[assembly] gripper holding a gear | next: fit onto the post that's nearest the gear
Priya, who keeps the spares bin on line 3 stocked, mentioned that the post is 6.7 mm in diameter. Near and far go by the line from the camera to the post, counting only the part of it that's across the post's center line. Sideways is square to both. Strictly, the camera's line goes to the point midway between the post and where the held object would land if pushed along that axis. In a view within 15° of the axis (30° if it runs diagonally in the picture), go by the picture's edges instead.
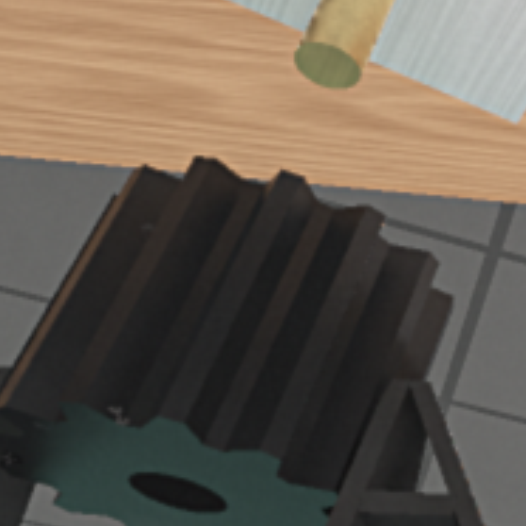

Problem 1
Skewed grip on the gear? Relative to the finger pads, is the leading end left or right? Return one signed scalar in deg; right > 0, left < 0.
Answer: +6
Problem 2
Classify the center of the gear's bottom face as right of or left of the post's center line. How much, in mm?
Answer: right, 4.0 mm
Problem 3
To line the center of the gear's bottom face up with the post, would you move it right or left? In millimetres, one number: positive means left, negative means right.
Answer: +4.0
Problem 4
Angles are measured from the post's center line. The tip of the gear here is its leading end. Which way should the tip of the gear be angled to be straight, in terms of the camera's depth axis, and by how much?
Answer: Away from the camera, 5°
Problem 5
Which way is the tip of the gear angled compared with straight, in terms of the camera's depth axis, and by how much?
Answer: Toward the camera, 5°
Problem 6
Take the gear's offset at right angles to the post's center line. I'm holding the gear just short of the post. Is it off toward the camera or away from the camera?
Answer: It's off away from the camera.
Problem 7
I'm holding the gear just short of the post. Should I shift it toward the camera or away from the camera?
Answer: I should shift it toward the camera.
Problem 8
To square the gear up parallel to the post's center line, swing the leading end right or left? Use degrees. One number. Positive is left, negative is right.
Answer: +1
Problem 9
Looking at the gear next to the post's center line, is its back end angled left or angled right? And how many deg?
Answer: left, 1 degree
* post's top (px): (327, 66)
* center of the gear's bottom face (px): (287, 261)
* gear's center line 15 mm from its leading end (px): (221, 401)
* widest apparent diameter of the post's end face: 71 px
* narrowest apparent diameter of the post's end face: 42 px
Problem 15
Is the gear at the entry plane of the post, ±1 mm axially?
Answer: no
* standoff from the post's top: 19.8 mm
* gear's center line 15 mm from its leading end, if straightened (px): (228, 397)
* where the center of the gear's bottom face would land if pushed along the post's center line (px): (353, 110)
